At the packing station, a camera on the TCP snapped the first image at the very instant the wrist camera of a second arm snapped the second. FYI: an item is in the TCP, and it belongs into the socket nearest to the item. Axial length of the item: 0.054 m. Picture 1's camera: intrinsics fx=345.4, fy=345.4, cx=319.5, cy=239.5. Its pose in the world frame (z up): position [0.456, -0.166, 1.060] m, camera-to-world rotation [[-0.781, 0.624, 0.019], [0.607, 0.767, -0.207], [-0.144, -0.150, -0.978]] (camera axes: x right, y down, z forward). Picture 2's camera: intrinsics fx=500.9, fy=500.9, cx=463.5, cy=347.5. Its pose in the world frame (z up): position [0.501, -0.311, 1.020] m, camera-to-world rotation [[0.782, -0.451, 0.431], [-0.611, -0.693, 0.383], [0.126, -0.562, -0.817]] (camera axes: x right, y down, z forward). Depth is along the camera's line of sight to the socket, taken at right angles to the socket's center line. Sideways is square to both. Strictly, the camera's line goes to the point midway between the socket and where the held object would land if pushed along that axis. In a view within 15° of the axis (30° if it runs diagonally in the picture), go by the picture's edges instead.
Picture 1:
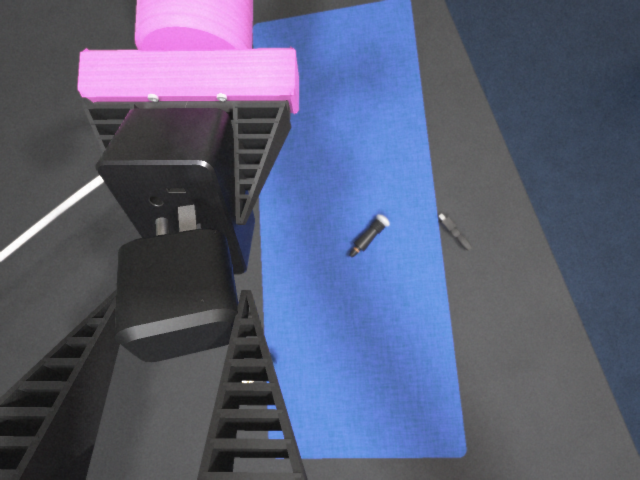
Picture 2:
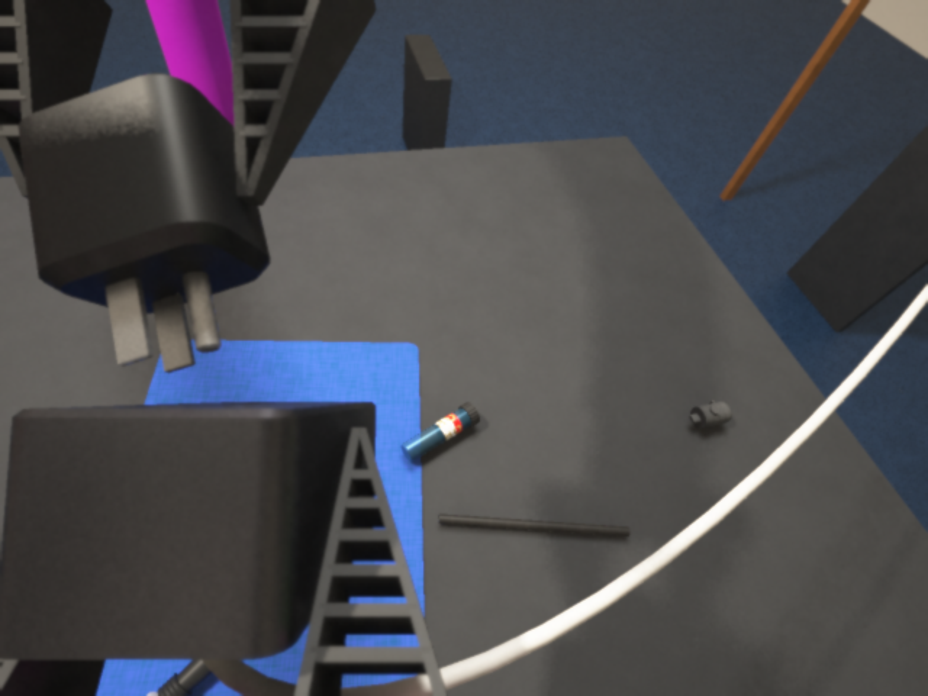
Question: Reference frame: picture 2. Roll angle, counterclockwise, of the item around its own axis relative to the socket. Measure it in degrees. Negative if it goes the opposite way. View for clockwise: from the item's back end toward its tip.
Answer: -6

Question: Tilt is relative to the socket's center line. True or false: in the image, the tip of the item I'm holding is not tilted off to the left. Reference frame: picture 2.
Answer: True

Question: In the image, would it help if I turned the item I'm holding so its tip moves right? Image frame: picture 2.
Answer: No

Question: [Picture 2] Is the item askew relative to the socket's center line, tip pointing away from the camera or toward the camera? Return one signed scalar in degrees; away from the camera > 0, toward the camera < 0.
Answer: -13

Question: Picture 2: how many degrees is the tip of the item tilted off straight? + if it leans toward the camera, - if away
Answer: +13°

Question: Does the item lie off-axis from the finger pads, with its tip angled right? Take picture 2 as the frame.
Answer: Yes
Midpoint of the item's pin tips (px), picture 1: (176, 217)
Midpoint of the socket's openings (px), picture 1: (169, 201)
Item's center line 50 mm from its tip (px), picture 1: (184, 331)
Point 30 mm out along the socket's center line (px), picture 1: (147, 258)
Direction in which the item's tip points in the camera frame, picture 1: [-0.27, -0.81, 0.52]
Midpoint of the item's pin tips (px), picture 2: (182, 358)
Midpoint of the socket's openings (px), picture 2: (210, 406)
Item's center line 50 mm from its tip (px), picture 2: (142, 143)
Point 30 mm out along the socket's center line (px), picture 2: (216, 259)
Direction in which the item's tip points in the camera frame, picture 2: [0.28, 0.94, -0.18]
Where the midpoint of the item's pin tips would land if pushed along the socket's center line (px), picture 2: (180, 406)
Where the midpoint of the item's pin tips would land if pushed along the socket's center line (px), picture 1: (182, 201)
